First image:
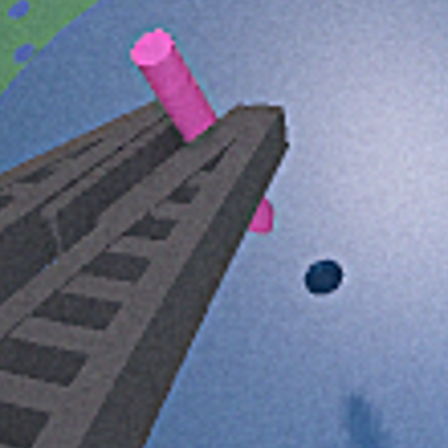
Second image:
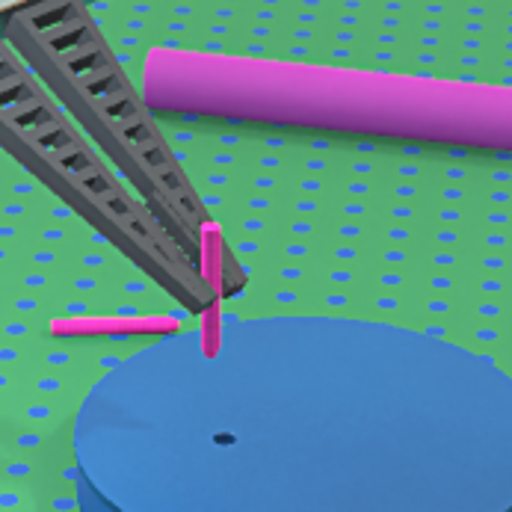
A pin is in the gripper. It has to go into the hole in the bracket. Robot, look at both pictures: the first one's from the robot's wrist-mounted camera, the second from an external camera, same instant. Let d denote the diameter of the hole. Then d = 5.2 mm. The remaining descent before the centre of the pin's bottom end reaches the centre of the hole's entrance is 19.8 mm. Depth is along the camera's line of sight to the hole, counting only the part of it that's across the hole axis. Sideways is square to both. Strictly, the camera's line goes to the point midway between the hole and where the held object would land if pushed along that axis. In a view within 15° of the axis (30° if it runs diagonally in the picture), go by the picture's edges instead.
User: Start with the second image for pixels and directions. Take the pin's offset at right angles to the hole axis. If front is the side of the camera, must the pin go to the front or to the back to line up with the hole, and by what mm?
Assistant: To the front, 2.5 mm.

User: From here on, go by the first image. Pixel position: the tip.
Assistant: (264, 226)

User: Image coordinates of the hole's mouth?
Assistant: (323, 277)

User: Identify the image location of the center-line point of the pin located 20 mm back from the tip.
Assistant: (197, 123)

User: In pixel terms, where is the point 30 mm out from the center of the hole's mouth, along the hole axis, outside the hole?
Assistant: (240, 147)

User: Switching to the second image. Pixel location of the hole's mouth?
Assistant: (224, 438)

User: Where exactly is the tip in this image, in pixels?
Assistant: (210, 356)

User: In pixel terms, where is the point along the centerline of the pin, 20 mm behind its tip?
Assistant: (210, 275)

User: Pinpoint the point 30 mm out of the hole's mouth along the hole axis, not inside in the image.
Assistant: (224, 321)

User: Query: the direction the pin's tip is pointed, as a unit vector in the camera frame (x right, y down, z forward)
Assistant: [-0.02, 0.81, 0.58]

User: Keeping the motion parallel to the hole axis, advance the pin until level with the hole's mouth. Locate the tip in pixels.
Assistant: (210, 432)

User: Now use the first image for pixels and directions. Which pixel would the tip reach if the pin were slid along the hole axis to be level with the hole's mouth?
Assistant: (318, 304)

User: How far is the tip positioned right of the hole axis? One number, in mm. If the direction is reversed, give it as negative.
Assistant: -2.6

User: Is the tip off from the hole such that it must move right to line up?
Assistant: yes

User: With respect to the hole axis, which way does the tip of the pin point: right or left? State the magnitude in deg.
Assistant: 0 degrees

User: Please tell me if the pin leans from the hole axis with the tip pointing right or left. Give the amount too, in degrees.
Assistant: 0 degrees
